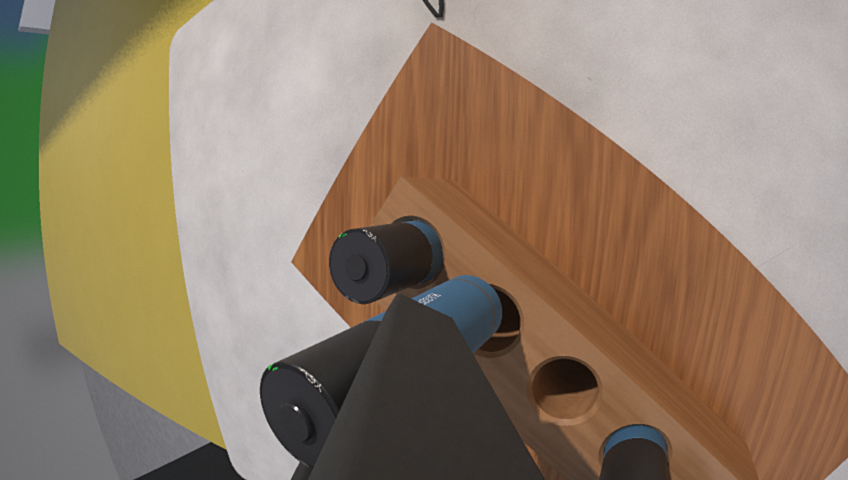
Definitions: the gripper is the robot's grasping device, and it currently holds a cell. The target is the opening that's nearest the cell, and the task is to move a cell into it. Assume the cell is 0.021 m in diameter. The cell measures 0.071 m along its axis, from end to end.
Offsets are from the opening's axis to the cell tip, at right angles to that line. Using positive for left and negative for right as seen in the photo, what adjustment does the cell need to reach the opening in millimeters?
-3.0 mm

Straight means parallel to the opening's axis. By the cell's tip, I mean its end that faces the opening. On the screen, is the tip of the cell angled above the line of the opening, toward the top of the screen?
Yes

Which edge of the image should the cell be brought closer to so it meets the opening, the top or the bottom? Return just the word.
bottom

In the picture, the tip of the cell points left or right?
right

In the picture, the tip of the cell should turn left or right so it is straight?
left

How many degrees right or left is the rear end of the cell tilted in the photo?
2° left.
